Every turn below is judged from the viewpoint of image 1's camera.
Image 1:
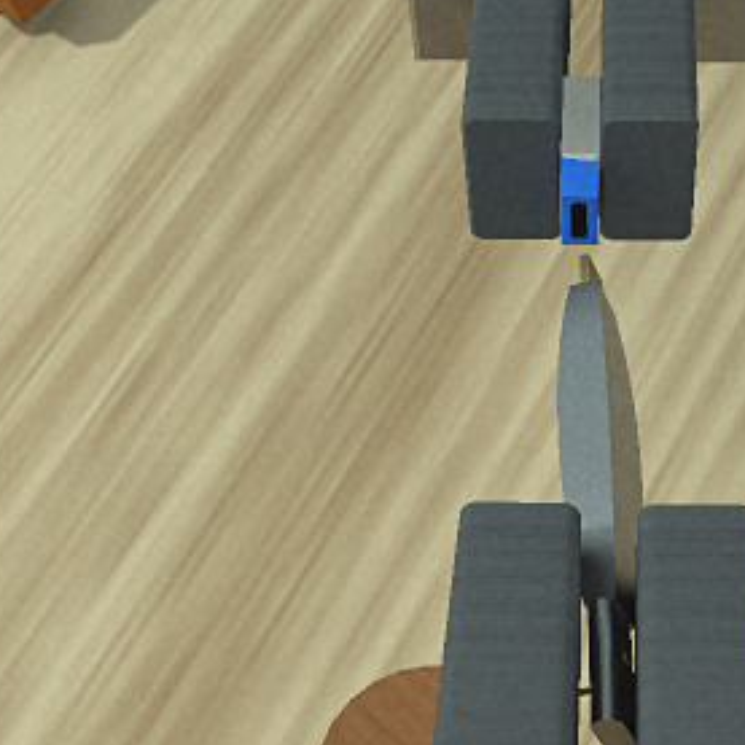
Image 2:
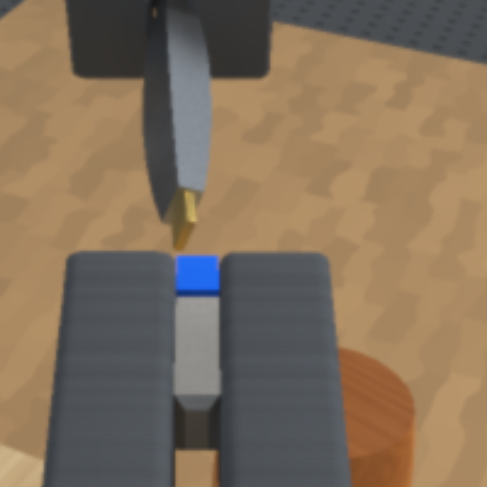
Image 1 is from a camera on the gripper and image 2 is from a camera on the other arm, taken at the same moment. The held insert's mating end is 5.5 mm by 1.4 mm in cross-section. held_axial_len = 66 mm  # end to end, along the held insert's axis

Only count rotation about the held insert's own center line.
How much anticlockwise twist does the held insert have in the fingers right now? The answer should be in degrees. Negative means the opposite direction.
20
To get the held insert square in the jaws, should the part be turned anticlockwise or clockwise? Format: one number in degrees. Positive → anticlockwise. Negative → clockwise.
-20
